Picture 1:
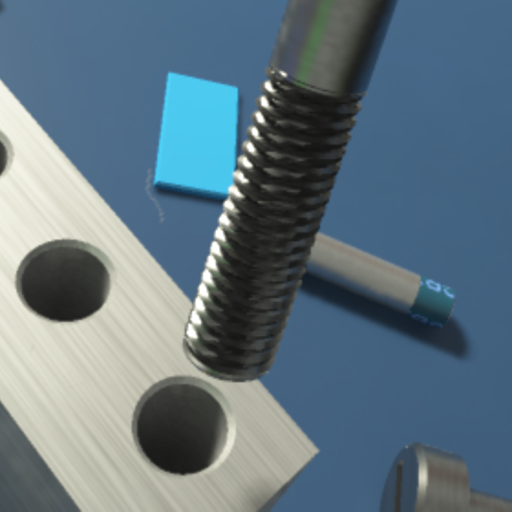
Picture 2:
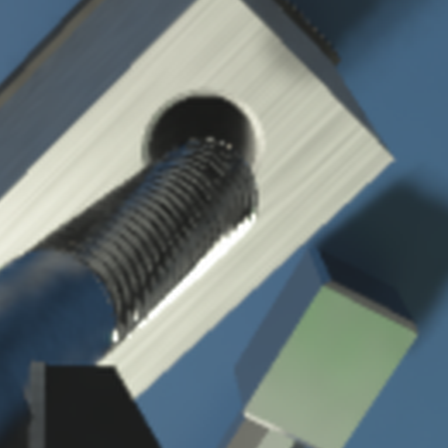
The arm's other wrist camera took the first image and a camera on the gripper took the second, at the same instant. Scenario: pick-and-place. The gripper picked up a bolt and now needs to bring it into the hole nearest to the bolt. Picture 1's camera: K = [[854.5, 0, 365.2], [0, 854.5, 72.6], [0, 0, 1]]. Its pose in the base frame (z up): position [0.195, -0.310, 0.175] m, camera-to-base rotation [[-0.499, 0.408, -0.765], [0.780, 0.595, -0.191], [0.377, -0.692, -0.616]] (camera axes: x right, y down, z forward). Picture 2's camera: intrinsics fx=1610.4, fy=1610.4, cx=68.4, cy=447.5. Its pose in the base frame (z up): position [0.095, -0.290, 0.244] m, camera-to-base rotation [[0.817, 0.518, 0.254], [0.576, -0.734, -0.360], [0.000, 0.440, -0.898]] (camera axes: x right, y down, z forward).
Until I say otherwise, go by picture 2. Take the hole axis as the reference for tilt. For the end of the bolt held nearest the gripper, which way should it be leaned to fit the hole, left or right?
right

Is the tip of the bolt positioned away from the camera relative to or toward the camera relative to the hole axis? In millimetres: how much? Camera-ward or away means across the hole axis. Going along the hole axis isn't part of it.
Toward, 1 mm

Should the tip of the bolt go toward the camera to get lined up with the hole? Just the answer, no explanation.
No

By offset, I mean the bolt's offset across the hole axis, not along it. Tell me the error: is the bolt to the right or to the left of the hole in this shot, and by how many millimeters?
To the left, 1 millimeter

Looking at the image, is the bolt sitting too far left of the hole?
Yes

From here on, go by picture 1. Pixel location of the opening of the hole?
x=184, y=425

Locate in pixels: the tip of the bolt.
x=227, y=353

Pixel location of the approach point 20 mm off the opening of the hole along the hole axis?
x=225, y=353

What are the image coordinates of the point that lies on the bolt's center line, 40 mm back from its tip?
x=323, y=58

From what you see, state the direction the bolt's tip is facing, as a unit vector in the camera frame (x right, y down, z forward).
[-0.31, 0.92, 0.25]

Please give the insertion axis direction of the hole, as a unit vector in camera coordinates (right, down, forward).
[-0.38, 0.69, 0.62]

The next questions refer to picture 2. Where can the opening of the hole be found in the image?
x=203, y=149

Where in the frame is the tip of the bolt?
x=207, y=191

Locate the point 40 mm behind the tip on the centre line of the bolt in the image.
x=43, y=322

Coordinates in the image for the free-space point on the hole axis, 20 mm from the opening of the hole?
x=217, y=201

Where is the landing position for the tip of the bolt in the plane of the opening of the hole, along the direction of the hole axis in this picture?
x=195, y=144

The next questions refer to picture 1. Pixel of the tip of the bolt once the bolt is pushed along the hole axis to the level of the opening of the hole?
x=189, y=418

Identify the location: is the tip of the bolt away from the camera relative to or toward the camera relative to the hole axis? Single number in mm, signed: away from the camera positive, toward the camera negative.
1

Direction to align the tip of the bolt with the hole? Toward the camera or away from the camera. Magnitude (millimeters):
Toward, 1 mm
